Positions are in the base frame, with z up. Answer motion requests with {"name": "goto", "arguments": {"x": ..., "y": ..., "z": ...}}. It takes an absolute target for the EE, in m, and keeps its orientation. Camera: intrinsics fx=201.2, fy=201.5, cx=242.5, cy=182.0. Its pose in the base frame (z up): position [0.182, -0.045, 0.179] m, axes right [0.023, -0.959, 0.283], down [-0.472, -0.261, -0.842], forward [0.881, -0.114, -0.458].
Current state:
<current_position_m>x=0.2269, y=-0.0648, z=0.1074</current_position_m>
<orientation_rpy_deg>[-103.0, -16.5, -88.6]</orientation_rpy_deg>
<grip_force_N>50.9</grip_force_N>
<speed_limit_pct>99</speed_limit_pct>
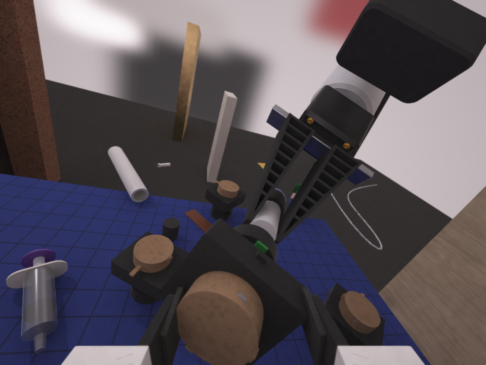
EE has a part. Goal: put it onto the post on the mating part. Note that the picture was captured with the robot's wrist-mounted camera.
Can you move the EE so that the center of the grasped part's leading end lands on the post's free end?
{"name": "goto", "arguments": {"x": 0.2439, "y": -0.0731, "z": 0.1048}}
